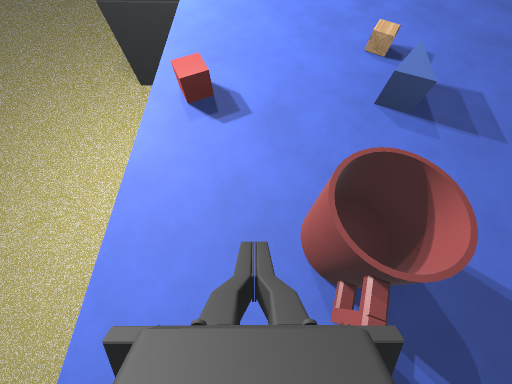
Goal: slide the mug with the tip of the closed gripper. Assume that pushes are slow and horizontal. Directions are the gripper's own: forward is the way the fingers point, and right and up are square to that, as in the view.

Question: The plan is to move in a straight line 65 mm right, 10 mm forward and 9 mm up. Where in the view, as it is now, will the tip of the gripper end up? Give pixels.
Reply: (358, 230)

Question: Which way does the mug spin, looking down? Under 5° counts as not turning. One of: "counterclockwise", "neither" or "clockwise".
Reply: neither

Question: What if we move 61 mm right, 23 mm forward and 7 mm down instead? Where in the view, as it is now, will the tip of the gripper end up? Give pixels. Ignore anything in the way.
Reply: (340, 240)

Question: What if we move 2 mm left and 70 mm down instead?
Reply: (250, 335)
